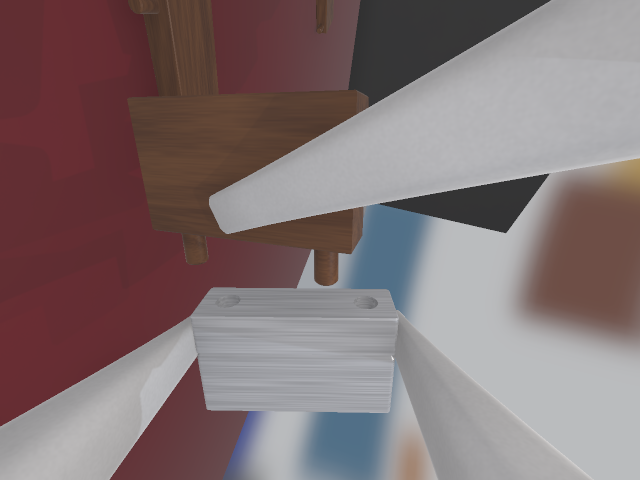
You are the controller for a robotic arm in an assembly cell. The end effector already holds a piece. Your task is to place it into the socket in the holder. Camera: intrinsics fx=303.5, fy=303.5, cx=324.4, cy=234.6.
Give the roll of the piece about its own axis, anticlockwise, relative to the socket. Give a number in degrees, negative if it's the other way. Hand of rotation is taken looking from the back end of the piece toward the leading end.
-17

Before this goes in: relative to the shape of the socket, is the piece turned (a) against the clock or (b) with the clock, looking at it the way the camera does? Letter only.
b

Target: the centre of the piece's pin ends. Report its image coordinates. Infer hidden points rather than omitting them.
[257, 270]

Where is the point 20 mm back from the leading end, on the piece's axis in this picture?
[252, 204]

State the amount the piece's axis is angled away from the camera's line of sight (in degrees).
64°

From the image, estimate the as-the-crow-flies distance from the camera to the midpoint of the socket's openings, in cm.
9.6 cm

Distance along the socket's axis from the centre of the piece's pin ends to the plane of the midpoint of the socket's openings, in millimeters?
10.6 mm

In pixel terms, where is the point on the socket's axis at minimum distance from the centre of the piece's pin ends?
[295, 270]

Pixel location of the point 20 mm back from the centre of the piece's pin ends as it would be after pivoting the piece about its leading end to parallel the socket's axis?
[252, 204]

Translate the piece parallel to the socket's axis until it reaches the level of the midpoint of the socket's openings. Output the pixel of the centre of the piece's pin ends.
[260, 301]
